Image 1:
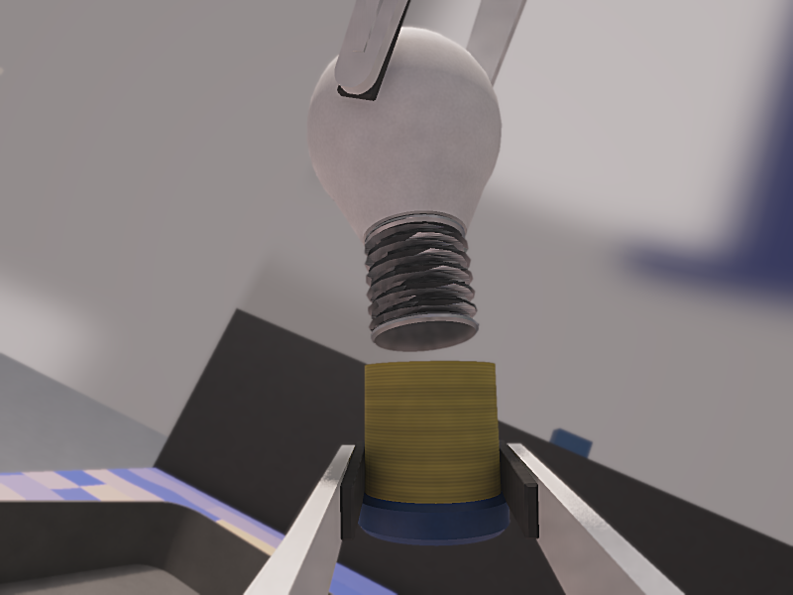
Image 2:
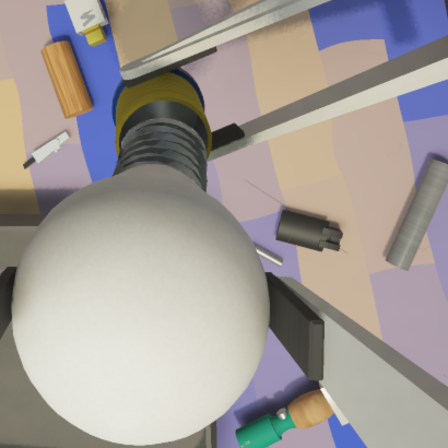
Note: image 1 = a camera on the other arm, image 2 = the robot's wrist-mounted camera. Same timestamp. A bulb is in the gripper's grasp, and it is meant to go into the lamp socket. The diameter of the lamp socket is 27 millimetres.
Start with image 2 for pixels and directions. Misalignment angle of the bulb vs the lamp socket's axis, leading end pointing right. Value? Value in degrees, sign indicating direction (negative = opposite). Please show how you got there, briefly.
Leading end at (163, 154)
50 mm back along its center line: (144, 275)
If it were straight, that would be at (178, 251)
The difference has a component of 38.5 px left
At about 4.67 px/mm, that's 38.5 / 4.67 = 8.2 mm
Its rear end leans asin(8.2 / 50) = 9° that way, so its leading end points right
Answer: 9
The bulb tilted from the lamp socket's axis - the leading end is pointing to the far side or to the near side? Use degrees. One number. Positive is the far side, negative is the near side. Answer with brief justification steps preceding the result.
Leading end at (163, 154)
50 mm back along its center line: (144, 275)
If it were straight, that would be at (178, 251)
The difference has a component of 21.1 px to the far side
At about 3.95 px/mm, that's 21.1 / 3.95 = 5.3 mm
Its rear end leans asin(5.3 / 50) = 6° that way, so its leading end points to the near side
Answer: -6
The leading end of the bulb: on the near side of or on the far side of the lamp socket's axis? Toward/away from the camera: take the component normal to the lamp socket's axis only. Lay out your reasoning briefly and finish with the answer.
Image 2: leading end at (163, 154), lamp socket at (163, 142)
Image 1: leading end at (425, 337), lamp socket at (429, 365)
Let g be the gap along the axis, d the offset away from image 2's camera, and s the offset to the right in image 2
s ≈ -0.5 mm
In image 2 it looks 3.4 mm out along the axis: 0.4 g + 0.92 d = 3.4
In image 1 it looks 6.2 mm out along the axis: 1.0 g - 0.01 d + 0.06 s = 6.2
Solving: g = 6.2 mm, d = 1.0 mm
Answer: Far side
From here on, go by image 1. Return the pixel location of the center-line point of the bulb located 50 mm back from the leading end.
(406, 157)
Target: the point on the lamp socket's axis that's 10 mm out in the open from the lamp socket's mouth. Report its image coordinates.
(428, 321)
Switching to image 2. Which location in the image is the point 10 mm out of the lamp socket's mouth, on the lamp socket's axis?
(165, 156)
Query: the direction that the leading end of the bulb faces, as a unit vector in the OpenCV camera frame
[0.14, -0.47, 0.87]
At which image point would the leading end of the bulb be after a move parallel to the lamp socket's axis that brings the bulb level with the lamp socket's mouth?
(162, 145)
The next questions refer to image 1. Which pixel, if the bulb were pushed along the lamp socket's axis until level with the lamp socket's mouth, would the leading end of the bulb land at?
(425, 365)
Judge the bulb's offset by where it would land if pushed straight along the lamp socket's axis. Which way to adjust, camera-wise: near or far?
Near.
